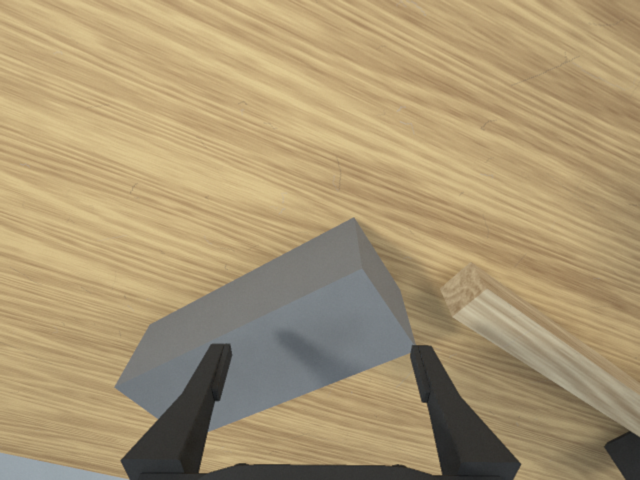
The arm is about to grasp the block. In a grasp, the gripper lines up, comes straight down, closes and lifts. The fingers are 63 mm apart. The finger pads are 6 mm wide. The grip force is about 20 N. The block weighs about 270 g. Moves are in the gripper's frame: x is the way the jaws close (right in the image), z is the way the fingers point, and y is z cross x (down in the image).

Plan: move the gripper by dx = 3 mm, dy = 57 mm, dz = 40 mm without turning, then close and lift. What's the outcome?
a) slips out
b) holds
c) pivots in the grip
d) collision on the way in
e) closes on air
d
